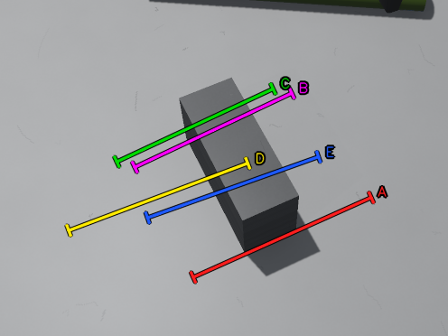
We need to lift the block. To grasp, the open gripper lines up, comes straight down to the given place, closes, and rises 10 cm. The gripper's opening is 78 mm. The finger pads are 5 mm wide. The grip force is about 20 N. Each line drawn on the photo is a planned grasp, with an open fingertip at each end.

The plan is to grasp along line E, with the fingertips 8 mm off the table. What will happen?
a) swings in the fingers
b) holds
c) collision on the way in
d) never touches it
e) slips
b
